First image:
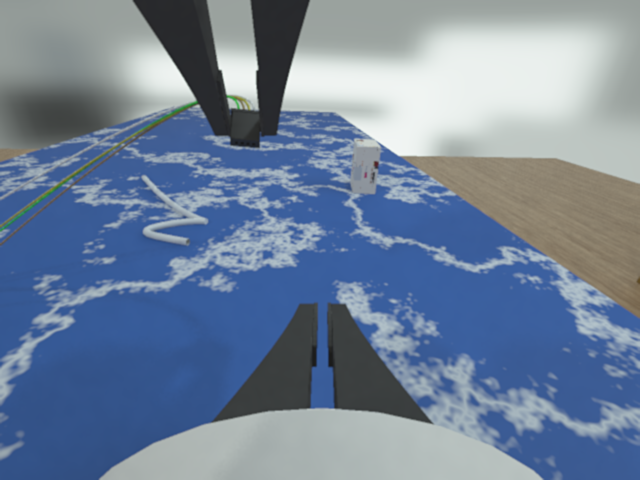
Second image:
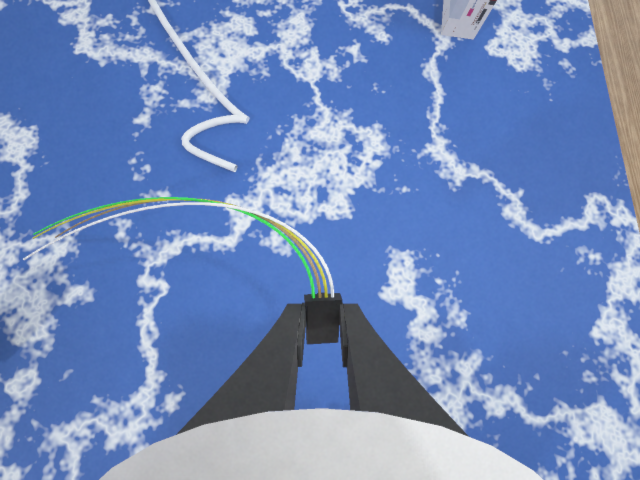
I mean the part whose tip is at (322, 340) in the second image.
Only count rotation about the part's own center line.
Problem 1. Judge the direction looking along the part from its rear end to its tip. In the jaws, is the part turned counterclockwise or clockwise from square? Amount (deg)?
counterclockwise, 7°
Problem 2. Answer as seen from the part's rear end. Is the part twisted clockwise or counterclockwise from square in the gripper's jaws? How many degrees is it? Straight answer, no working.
counterclockwise, 7°
